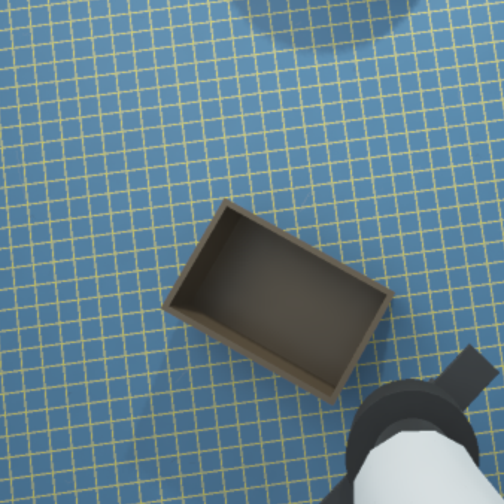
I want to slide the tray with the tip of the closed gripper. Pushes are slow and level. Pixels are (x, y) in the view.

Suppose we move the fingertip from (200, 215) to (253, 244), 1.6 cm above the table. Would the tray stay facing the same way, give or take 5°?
No

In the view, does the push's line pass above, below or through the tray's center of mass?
Above it

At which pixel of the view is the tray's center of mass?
(285, 299)

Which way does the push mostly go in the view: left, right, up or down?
right
